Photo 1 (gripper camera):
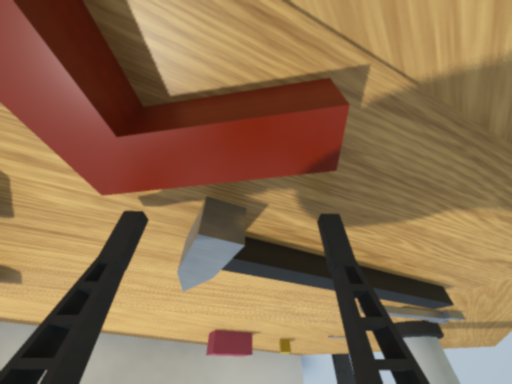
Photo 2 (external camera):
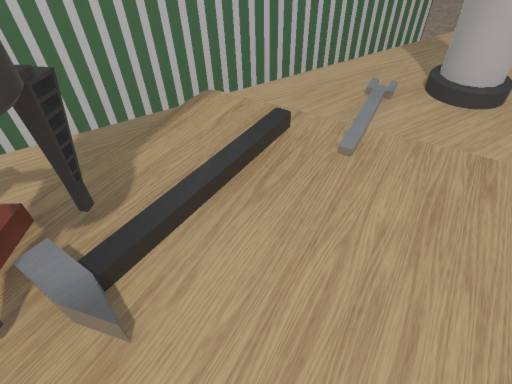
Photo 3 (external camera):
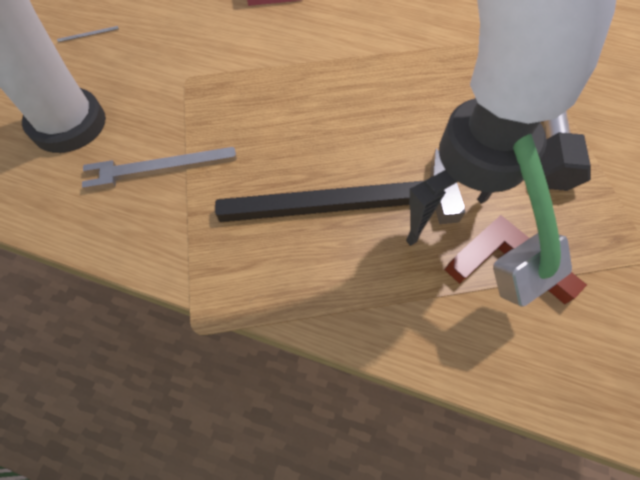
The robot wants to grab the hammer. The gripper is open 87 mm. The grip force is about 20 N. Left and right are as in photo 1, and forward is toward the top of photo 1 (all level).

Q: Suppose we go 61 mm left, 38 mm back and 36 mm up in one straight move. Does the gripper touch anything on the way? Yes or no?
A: No
